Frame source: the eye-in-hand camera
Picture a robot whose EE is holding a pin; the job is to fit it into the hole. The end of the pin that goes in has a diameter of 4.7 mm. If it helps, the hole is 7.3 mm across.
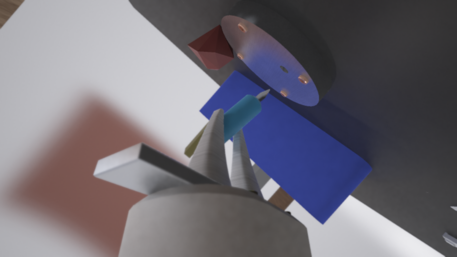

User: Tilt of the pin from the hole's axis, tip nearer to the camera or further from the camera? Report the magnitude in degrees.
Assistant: further, 21°
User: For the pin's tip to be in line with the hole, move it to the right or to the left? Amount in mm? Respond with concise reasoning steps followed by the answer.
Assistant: Tip at (269, 89), hole at (284, 69)
Gap along the axis ≈ 18.1 mm
Pushed straight in, it lands at (288, 68)
Its miss has a component of 2.5 px to the right
Scale that way ≈ 1.53 px/mm
Offset = 2.5 / 1.53 = 1.6 mm
So: left, 1.6 mm
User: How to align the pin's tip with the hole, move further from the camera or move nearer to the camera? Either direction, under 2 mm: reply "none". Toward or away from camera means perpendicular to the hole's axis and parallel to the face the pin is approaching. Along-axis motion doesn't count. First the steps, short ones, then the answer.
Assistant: Tip at (269, 89), hole at (284, 69)
Gap along the axis ≈ 18.1 mm
Pushed straight in, it lands at (288, 68)
Its miss has a component of 3.5 px nearer to the camera
Scale that way ≈ 0.52 px/mm
Offset = 3.5 / 0.52 = 6.7 mm
So: further
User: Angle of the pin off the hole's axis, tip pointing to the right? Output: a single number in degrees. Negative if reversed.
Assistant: 7
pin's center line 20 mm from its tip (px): (248, 107)
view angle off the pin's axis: 56°
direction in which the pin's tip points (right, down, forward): [0.71, -0.61, 0.35]
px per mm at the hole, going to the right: 1.5
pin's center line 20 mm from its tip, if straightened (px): (248, 113)
